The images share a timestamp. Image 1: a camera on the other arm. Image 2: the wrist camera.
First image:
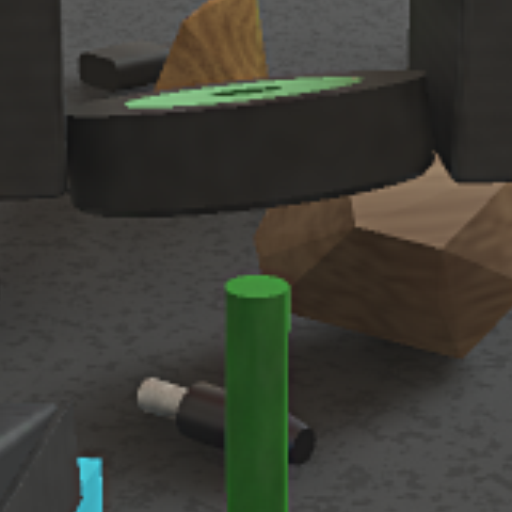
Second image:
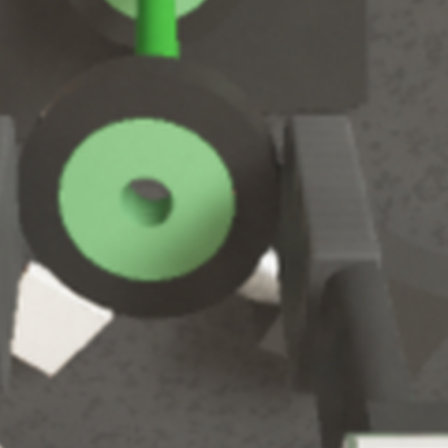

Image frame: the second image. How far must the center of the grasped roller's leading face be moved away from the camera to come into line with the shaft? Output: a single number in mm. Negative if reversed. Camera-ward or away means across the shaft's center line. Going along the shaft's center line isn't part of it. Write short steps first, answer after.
The second image: leading end at (152, 175), shaft at (156, 102)
The first image: leading end at (256, 187), shaft at (257, 286)
Let g be the gap along the axis, d the offset away from the second image's camera, and s the offset to the right in the second image
s ≈ -0.6 mm
In the second image it looks 10.2 mm out along the axis: 0.5 g + 0.86 d = 10.2
In the first image it looks 9.9 mm out along the axis: 0.93 g - 0.35 d + 0.05 s = 9.9
Solving: g = 12.4 mm, d = 4.6 mm
Answer: -4.6
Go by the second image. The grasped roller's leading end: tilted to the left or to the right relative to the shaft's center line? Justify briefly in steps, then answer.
Leading end at (152, 175)
10 mm back along its center line: (145, 203)
If it were straight, that would be at (153, 217)
The difference has a component of 7.0 px to the left
At about 7.48 px/mm, that's 7.0 / 7.48 = 0.9 mm
Its tail end leans asin(0.9 / 10) = 5° that way, so its leading end points to the right
Answer: Right
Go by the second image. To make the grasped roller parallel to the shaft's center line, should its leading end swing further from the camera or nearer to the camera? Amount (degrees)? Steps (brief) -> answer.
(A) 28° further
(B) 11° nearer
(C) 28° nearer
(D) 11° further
If it were straight, the grasped roller would be seen about 34° from end-on
It's seen about 23° from end-on
Its tail end leans 34 - 23 = 11° nearer to the camera, so its leading end points further from the camera
Answer: B
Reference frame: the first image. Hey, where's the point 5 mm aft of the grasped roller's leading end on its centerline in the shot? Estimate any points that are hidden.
(250, 137)
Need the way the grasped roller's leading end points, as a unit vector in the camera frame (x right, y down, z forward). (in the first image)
[0.09, 0.98, 0.17]
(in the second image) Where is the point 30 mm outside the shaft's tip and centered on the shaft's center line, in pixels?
(158, 223)
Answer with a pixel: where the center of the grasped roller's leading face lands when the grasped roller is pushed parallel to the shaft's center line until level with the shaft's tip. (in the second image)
(152, 129)
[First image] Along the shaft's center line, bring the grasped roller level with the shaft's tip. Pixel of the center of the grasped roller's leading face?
(257, 302)
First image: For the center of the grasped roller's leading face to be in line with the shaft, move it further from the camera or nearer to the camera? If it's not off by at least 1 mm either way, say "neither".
Further
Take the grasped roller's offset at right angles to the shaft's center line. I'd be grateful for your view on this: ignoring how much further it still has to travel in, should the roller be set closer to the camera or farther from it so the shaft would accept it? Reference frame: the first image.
farther
